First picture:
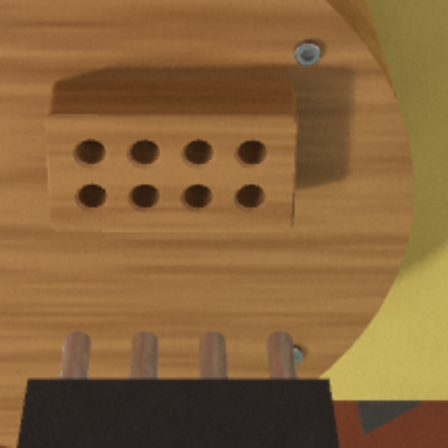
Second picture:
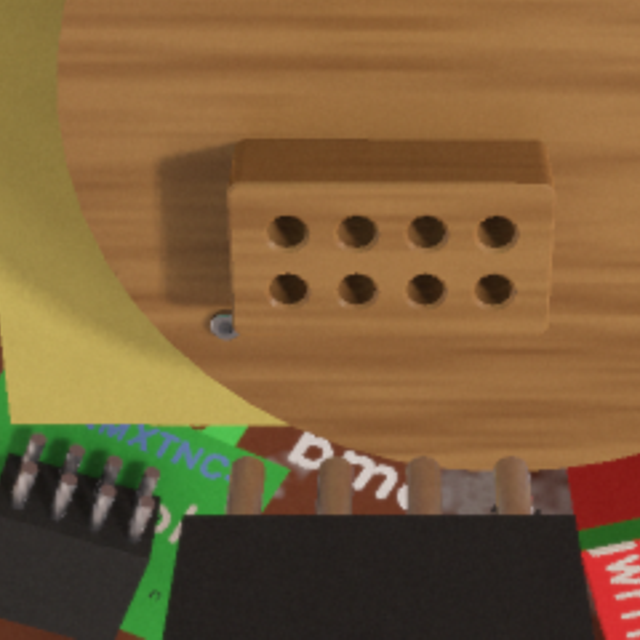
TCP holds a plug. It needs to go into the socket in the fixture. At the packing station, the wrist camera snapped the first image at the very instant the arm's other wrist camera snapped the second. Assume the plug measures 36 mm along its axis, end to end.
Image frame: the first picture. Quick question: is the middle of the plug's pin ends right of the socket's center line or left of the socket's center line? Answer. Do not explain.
right
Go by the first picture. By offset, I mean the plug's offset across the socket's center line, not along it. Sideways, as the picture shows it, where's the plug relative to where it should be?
Too far right
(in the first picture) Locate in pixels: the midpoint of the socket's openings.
(171, 176)
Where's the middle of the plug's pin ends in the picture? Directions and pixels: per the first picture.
(178, 367)
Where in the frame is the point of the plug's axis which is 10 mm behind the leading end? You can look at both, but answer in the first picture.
(178, 436)
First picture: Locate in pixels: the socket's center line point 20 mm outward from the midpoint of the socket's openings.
(170, 269)
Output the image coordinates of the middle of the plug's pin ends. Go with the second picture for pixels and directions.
(379, 503)
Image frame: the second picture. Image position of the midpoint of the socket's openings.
(391, 263)
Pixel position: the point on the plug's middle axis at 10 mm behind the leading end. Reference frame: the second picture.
(379, 590)
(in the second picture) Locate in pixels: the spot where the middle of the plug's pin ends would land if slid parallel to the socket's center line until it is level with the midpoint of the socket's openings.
(380, 262)
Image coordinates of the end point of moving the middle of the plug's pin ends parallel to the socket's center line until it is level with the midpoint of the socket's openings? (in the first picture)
(179, 176)
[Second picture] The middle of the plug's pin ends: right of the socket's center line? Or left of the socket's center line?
left
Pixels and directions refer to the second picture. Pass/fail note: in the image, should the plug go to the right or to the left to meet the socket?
To the right
